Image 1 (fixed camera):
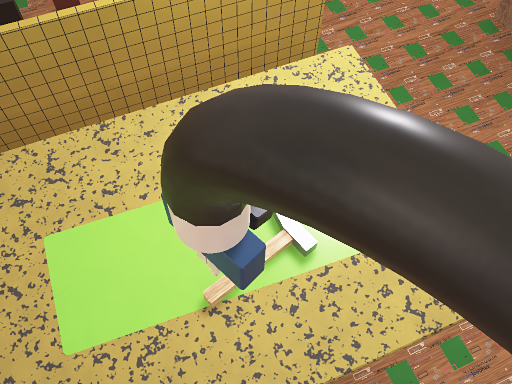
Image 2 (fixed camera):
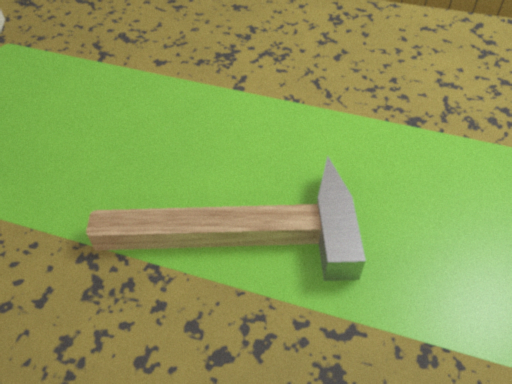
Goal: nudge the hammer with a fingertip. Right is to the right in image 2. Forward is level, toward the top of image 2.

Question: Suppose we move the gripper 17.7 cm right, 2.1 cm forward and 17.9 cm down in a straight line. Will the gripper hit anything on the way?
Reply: Yes.
